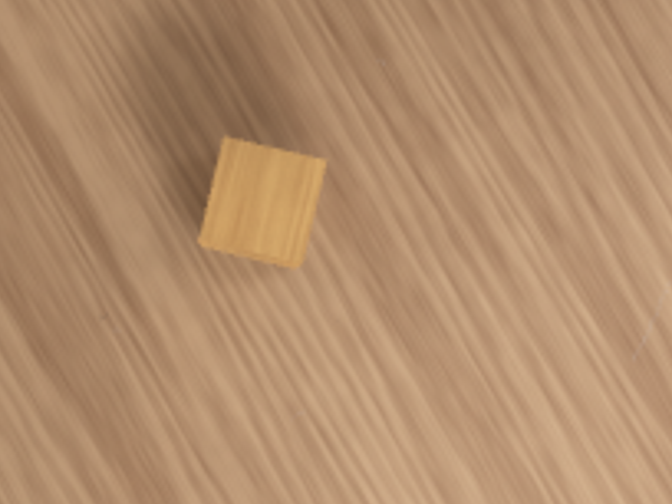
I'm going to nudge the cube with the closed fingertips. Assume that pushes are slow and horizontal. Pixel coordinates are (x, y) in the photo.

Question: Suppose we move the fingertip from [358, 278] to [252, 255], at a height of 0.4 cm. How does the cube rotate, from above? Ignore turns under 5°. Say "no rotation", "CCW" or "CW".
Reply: CW
